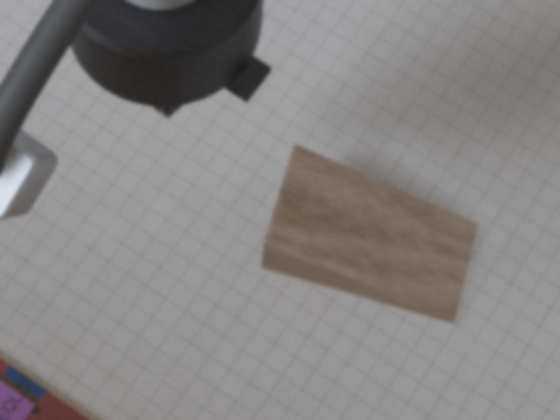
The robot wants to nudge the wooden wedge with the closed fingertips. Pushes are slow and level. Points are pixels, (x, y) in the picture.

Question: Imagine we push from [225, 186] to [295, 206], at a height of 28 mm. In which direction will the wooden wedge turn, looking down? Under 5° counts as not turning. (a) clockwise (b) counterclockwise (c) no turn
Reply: c

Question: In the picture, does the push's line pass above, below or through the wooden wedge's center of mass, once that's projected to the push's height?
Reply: Through it

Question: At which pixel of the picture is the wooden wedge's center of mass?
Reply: [344, 230]
